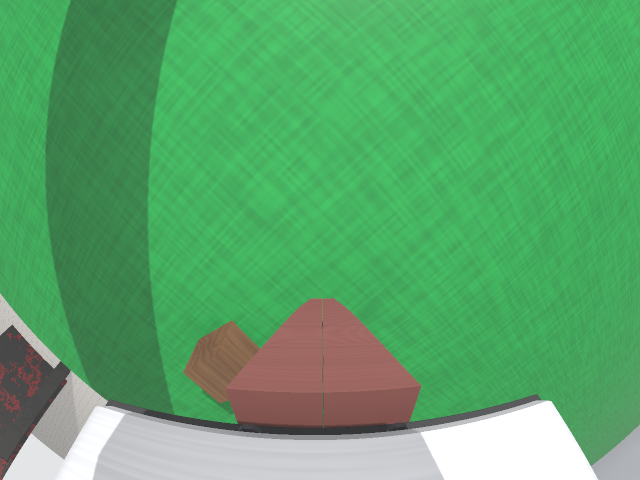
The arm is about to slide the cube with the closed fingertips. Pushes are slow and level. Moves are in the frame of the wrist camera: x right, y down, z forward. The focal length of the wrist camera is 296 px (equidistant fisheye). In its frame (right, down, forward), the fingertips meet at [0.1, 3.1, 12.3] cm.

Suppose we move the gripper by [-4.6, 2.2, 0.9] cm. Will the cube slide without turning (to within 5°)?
No

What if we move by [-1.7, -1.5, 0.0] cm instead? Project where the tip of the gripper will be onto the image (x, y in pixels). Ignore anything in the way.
[282, 276]

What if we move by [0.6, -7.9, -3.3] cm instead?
[339, 93]

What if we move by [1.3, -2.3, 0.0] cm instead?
[352, 258]

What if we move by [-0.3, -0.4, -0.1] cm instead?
[314, 303]
